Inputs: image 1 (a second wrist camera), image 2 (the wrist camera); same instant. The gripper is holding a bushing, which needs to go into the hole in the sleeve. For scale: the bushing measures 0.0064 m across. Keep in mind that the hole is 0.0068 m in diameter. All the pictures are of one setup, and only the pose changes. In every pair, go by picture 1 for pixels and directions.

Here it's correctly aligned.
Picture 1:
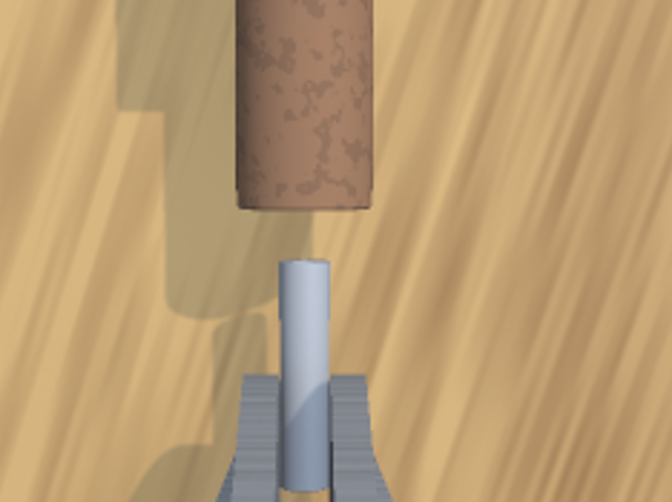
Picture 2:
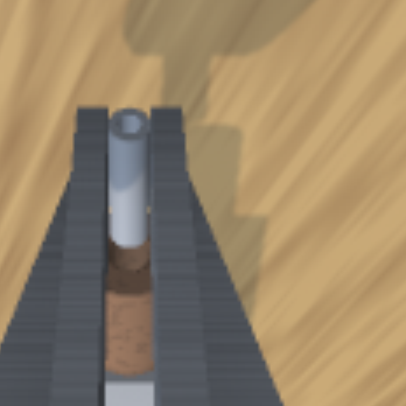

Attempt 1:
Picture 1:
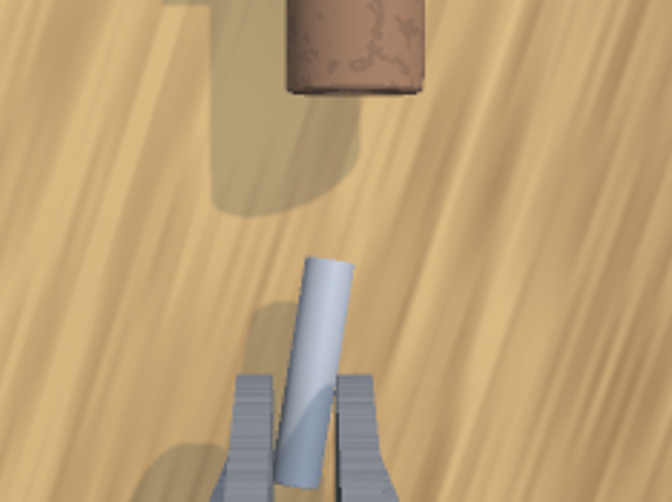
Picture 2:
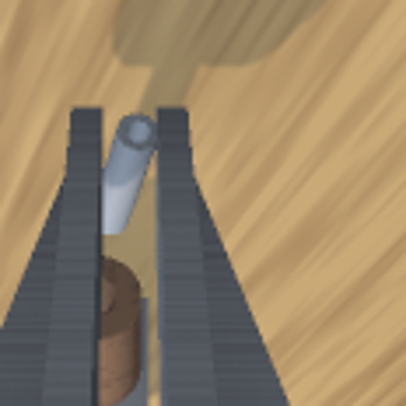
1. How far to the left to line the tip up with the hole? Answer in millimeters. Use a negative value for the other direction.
-3.1

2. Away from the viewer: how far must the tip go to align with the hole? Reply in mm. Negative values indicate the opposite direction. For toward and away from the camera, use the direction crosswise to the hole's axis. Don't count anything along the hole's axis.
-3.4
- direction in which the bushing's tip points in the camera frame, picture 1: [0.16, -0.99, -0.03]
